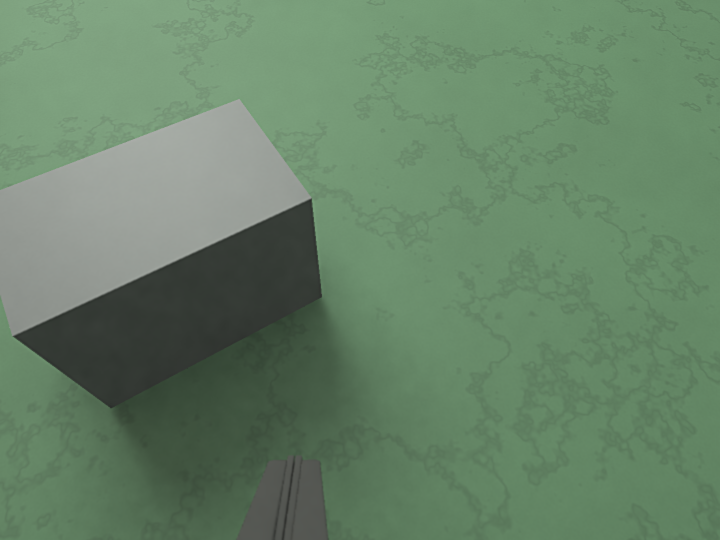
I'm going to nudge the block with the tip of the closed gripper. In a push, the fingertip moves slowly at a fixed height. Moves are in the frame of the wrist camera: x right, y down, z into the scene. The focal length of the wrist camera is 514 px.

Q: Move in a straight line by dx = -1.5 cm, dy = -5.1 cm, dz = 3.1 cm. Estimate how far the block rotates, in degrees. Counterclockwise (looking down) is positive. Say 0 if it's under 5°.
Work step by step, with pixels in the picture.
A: The push goes from [296, 479] to [248, 214].
In the picture, it goes mostly up.
The center of mass is at [174, 256]. Projected to the push's height, it's at [156, 224].
The push's line passes right of the center of mass.
Pushing up, right of the center of mass, turns it counterclockwise.
Answer: 20

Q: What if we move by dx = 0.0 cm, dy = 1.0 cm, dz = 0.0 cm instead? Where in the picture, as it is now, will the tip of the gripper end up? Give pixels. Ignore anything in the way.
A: [296, 534]
